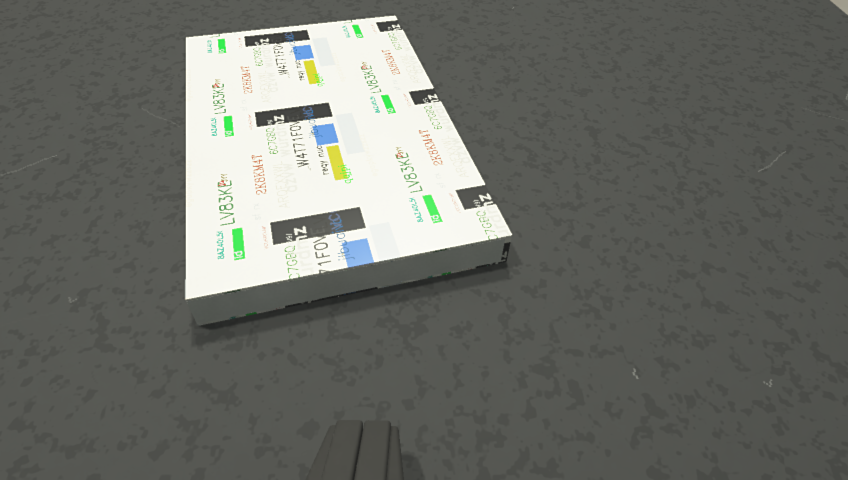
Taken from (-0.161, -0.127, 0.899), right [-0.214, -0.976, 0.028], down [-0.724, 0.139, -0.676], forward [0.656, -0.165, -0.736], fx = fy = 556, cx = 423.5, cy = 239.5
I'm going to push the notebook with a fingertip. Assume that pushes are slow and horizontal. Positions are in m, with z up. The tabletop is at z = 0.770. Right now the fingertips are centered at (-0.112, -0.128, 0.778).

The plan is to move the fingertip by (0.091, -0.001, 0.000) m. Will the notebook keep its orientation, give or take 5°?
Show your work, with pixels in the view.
The push goes from (363, 450) to (326, 180).
In the view, it goes mostly up.
The center of mass is at (321, 132). Projected to the push's height, it's at (320, 128).
The push's line passes through the center of mass.
Pushing up, through the center of mass, slides it with almost no turn.
Answer: Yes.
